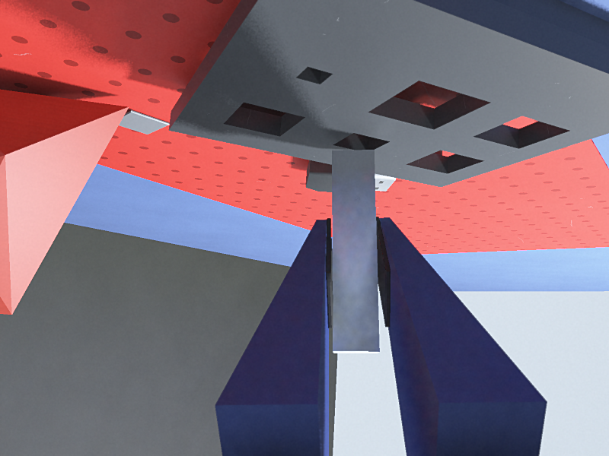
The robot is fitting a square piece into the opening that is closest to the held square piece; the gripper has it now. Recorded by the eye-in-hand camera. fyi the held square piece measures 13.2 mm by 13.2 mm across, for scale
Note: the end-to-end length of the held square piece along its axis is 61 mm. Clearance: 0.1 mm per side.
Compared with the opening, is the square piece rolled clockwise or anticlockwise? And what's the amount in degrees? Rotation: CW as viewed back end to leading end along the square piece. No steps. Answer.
anticlockwise, 30°
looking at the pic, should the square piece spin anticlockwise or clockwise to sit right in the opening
clockwise
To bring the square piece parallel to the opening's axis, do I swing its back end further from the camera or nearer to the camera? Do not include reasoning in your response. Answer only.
further
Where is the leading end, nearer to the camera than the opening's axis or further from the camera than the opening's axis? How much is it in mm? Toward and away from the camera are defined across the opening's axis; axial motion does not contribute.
further, 1.2 mm
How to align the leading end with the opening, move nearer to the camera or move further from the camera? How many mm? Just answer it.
nearer, 1.2 mm
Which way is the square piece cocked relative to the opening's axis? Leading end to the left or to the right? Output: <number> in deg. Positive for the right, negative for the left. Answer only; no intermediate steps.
-3
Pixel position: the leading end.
(352, 158)
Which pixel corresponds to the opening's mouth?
(360, 143)
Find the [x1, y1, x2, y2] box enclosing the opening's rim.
[332, 132, 390, 152]
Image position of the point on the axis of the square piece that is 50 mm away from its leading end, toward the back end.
(355, 313)
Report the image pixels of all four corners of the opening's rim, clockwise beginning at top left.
(332, 145), (353, 132), (390, 141), (367, 152)
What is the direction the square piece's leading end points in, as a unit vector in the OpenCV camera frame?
[0.01, -0.97, 0.26]
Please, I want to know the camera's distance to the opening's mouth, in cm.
17.8 cm
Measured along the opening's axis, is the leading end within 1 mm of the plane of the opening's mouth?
no
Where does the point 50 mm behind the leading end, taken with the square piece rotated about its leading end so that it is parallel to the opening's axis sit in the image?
(345, 314)
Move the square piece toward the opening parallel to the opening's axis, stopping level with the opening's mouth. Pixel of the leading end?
(353, 144)
